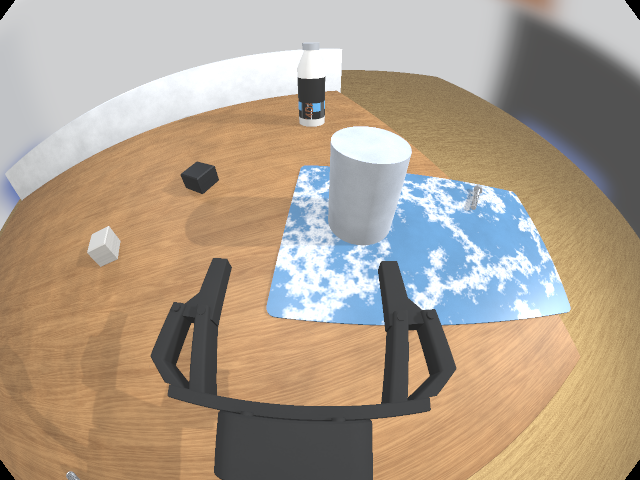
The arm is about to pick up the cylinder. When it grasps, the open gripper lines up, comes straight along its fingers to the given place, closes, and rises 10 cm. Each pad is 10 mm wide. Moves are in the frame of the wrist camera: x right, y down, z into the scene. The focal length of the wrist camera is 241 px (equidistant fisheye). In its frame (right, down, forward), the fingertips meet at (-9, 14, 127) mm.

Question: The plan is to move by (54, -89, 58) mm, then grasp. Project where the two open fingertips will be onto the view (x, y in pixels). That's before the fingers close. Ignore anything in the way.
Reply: (324, 146) and (420, 152)

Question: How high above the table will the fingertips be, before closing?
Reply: 95 mm

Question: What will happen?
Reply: It's held firmly, and lifts cleanly.
